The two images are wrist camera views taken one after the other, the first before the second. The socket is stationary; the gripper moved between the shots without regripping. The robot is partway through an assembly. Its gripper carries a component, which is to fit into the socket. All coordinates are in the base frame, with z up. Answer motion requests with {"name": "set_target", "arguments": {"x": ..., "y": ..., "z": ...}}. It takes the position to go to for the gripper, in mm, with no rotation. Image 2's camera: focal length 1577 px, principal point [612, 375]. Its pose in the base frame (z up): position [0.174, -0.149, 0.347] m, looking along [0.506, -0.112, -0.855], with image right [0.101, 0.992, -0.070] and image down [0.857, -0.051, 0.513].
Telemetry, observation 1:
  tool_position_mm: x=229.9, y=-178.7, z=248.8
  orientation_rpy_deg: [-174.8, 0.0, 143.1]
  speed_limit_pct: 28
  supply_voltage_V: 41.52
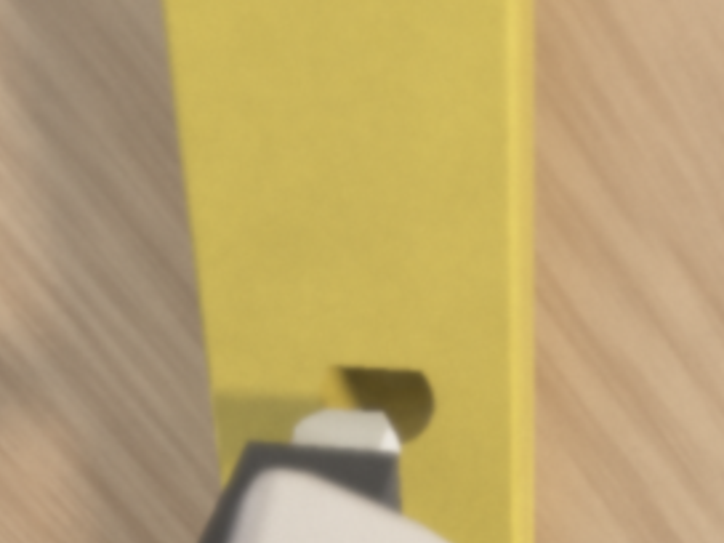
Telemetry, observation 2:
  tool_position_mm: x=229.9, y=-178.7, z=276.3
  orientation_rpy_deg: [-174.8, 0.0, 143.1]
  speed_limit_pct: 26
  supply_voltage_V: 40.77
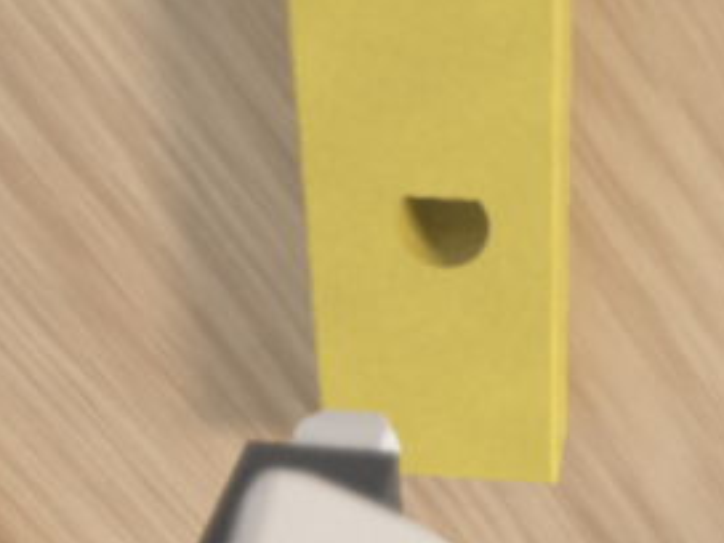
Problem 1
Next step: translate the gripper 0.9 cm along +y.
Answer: {"name": "set_target", "arguments": {"x": 229.9, "y": -169.7, "z": 276.3}}

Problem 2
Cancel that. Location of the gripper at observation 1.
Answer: x=229.9, y=-178.7, z=248.8
